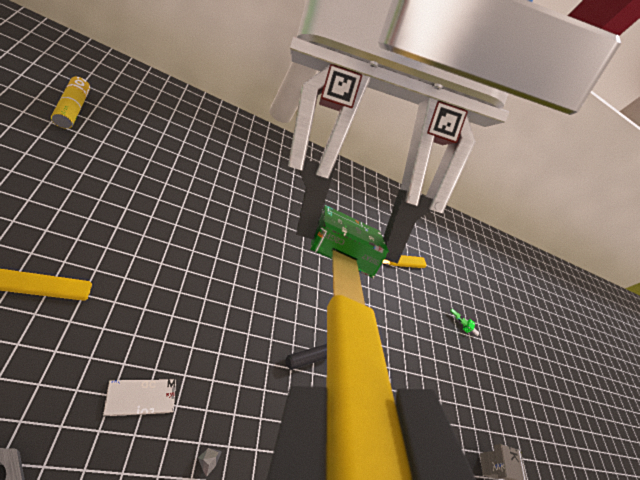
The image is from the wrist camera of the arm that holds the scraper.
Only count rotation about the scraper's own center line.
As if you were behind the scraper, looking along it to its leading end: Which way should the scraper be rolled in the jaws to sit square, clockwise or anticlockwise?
Anticlockwise

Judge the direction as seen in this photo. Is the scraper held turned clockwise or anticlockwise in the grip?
Clockwise

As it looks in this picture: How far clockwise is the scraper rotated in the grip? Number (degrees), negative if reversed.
25

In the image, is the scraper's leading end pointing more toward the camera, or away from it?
Away

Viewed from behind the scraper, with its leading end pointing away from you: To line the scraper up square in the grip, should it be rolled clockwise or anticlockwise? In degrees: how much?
25 deg anticlockwise
